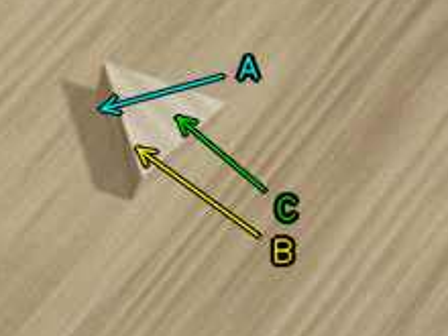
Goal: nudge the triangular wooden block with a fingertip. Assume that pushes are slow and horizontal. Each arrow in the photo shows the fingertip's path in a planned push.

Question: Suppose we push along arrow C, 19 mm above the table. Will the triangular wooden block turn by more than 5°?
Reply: Yes.
